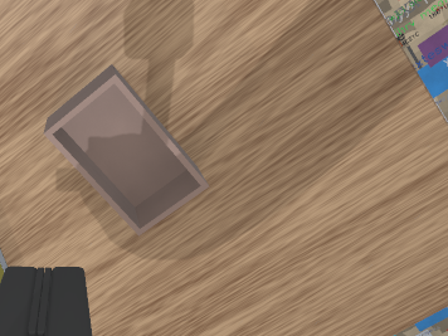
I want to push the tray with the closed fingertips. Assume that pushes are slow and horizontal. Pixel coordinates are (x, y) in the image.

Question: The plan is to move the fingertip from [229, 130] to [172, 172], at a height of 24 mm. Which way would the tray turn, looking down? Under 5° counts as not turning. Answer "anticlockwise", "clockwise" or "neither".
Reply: clockwise
